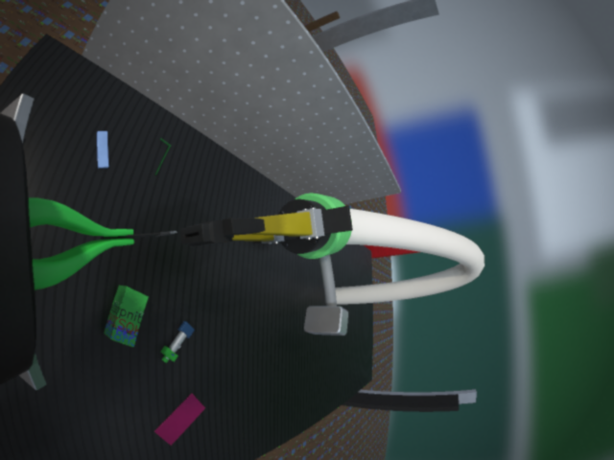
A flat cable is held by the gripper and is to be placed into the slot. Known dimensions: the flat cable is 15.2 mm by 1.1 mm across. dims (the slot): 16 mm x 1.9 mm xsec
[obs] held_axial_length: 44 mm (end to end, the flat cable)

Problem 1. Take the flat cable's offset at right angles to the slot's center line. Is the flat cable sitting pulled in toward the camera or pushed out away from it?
Pushed out away from the camera, 5.0 mm.

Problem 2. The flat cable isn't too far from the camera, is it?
Yes, it is.

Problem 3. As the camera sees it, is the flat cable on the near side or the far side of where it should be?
the far side

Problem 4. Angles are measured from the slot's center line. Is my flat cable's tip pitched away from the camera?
No.

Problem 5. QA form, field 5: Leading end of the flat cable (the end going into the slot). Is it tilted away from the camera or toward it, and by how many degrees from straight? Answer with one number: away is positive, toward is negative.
-11°

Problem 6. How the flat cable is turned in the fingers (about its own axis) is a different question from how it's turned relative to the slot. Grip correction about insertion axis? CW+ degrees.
+7°

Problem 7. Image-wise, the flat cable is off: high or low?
High

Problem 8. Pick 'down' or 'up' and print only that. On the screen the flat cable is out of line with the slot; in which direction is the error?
up
